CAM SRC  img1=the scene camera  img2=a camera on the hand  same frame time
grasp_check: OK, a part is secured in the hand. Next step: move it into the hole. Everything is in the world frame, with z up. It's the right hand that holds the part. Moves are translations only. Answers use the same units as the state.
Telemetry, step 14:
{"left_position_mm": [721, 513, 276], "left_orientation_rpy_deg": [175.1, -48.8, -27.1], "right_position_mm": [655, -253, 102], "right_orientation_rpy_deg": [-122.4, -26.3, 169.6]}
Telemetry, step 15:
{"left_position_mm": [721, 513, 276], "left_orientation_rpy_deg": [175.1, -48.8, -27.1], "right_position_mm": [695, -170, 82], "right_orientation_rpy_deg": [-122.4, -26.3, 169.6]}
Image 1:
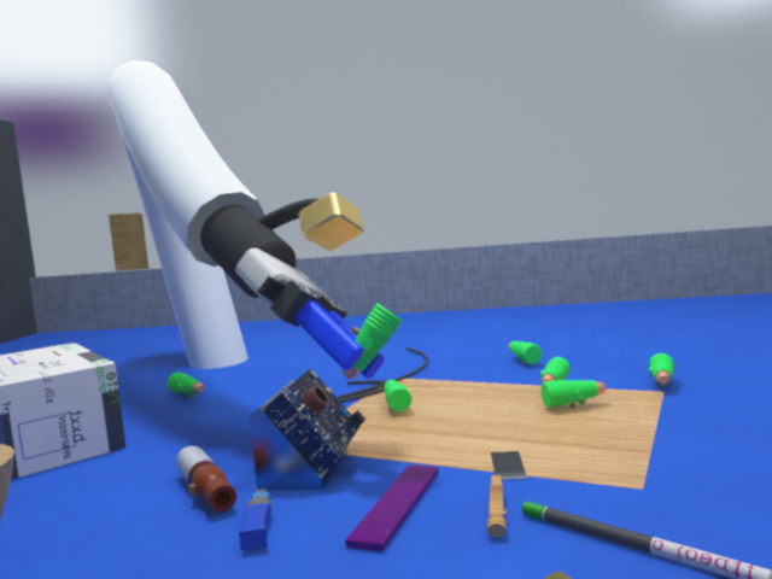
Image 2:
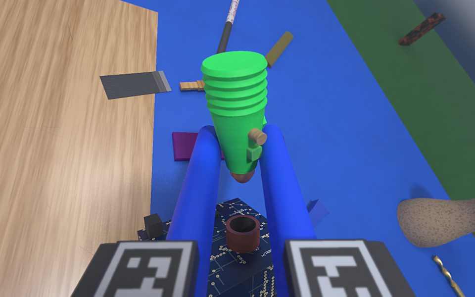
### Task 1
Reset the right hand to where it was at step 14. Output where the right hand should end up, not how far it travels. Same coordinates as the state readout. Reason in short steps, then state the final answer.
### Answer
Now at [695, -170, 82]
Move by [-40, -83, 20]
x: 695 - 40 = 655
y: -170 - 83 = -253
z: 82 + 20 = 102
Answer: [655, -253, 102]
